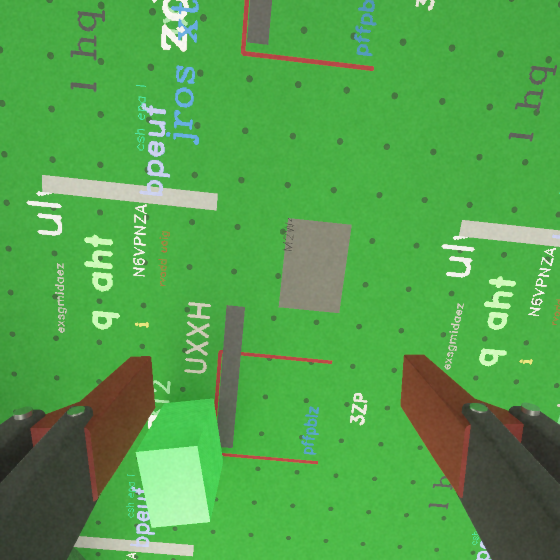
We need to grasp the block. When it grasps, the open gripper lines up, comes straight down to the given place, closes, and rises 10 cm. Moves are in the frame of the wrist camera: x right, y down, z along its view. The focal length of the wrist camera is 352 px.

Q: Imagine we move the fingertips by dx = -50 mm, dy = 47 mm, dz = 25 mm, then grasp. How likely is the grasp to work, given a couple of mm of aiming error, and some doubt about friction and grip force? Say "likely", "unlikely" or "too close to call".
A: likely

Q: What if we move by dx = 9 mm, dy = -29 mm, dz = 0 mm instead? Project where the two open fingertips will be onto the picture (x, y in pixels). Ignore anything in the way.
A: (175, 314) and (423, 313)

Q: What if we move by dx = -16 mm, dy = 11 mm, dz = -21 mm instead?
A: (87, 431) and (378, 429)

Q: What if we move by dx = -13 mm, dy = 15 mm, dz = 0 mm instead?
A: (121, 419) and (370, 417)

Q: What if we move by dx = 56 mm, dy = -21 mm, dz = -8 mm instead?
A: (286, 336) and (548, 335)

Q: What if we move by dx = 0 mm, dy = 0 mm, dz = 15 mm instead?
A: (164, 373) and (391, 372)
